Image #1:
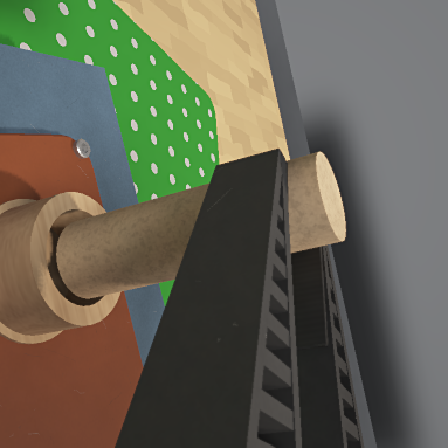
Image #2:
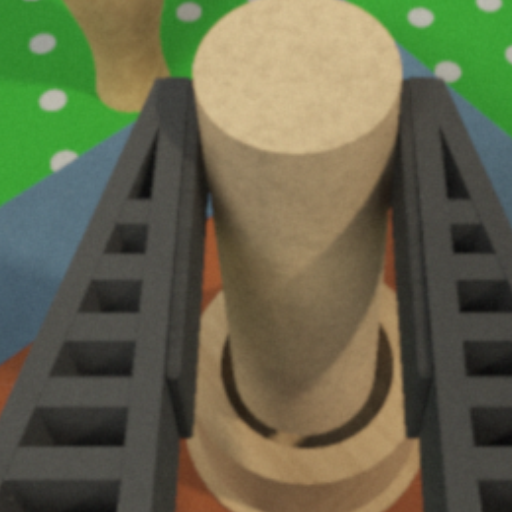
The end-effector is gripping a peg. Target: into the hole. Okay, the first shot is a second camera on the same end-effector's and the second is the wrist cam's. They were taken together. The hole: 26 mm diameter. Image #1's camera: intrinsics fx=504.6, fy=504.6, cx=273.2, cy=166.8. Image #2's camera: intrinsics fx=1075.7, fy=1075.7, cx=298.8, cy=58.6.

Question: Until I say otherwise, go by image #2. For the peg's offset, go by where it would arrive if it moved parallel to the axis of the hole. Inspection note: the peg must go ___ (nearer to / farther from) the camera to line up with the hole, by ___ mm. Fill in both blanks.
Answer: Farther from, 1.3 mm
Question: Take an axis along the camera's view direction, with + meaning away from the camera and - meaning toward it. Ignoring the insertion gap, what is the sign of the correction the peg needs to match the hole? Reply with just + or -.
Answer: +
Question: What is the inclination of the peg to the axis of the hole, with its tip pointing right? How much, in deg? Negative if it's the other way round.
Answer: 0.5
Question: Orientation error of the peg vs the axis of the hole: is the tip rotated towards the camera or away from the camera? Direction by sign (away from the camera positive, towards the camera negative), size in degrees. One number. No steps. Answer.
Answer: -0.4
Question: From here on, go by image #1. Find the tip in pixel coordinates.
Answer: [85, 259]
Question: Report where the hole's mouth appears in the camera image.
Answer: [82, 256]
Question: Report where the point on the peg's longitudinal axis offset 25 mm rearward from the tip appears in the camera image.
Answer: [166, 238]
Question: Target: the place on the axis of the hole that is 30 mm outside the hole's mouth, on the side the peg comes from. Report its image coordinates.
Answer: [180, 232]
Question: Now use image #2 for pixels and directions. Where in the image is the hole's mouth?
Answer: [307, 362]
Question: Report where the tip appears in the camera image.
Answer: [304, 366]
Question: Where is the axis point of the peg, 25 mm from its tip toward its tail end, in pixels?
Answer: [302, 282]
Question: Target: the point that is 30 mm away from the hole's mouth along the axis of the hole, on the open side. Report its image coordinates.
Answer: [307, 262]
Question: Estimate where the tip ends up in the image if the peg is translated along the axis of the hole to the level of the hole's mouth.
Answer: [304, 370]
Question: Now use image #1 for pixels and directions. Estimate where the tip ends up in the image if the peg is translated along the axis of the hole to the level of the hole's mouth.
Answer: [80, 260]
